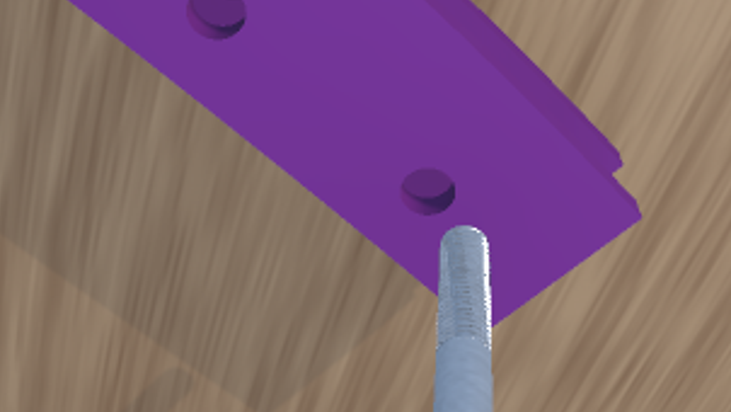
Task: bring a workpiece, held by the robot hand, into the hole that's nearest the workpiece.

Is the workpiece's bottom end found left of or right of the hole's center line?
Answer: right
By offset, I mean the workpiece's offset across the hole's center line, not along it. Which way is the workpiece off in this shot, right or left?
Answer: It's off to the right.
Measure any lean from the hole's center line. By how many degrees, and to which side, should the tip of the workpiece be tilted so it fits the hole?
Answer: 3° to the left
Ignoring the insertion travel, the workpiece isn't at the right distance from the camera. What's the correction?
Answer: Bring it closer to the camera.
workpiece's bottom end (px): [464, 245]
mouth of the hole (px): [427, 191]
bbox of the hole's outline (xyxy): [400, 168, 455, 215]
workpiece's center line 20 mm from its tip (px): [464, 322]
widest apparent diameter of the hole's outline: 55 px
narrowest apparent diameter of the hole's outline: 47 px
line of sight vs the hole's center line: 31°
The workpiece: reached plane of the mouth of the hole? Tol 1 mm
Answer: no
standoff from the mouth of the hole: 9.1 mm
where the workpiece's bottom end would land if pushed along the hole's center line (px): [461, 214]
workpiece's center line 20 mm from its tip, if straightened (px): [471, 322]
